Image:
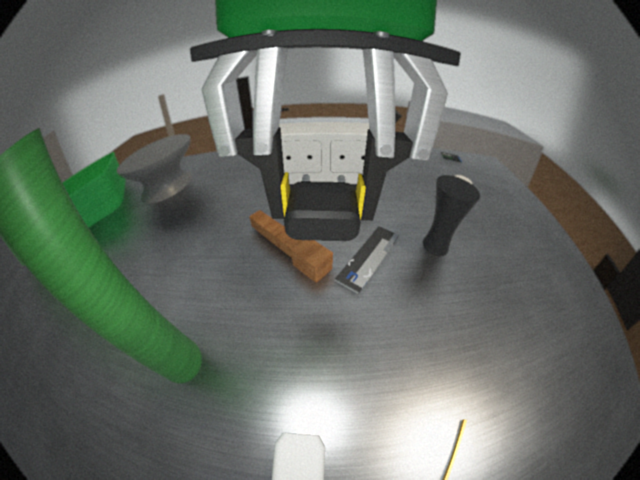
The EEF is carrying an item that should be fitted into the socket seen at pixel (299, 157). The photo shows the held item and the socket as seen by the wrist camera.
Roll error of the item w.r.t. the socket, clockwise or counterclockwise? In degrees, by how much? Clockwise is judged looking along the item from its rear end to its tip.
clockwise, 1.6 degrees
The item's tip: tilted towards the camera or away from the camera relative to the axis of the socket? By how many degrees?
towards, 0.6 degrees
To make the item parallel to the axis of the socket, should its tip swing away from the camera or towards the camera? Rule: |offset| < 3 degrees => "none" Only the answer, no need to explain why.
none
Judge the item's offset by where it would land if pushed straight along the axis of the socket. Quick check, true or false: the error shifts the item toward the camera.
True
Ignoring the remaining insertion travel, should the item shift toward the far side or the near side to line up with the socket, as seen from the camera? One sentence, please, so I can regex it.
It should shift toward the far side.
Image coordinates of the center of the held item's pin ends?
(323, 177)
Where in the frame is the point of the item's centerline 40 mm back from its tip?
(322, 226)
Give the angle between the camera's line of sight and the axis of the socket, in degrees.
25.4 degrees
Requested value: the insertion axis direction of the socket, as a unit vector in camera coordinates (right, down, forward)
[0.03, -0.70, 0.71]
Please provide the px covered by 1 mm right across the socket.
1.1
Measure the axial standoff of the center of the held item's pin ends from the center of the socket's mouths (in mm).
79.5 mm
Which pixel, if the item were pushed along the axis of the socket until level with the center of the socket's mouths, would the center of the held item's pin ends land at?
(325, 131)
